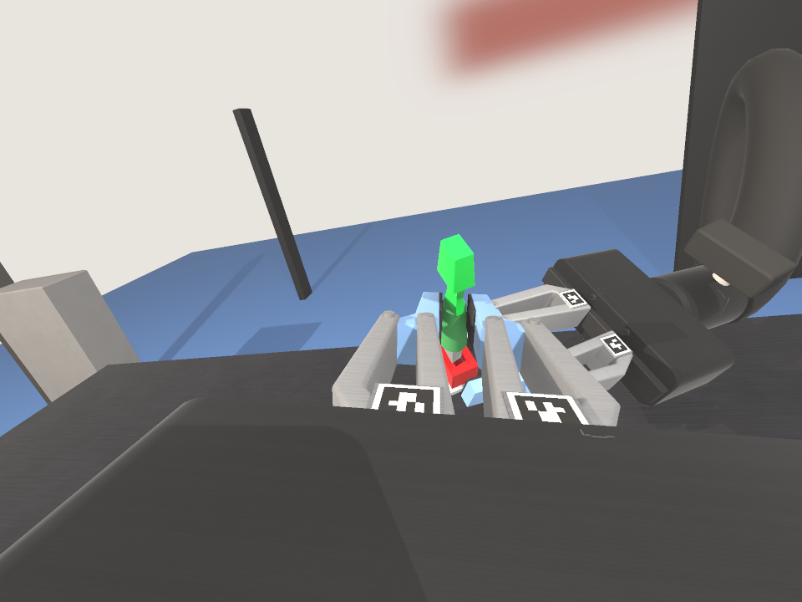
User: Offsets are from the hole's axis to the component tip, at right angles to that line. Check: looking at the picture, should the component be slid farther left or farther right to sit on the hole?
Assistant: Farther right

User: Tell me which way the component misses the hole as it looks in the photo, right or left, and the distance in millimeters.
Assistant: Left, 2 millimeters
